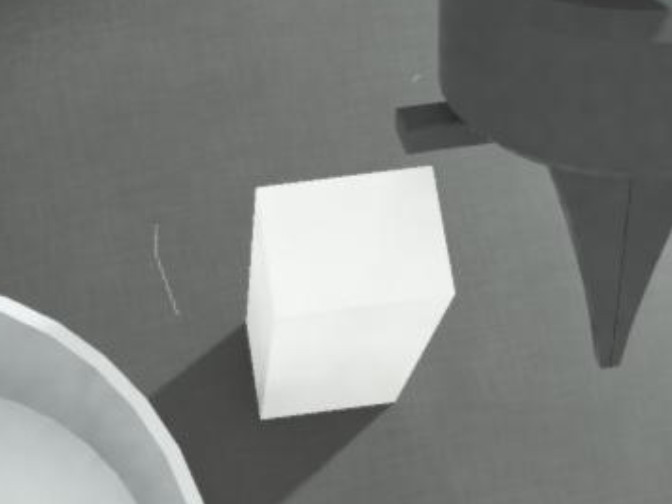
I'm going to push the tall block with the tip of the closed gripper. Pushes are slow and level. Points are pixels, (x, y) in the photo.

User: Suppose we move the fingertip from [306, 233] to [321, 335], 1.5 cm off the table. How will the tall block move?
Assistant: It slides along with almost no turn.

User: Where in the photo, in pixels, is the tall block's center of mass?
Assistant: [335, 309]
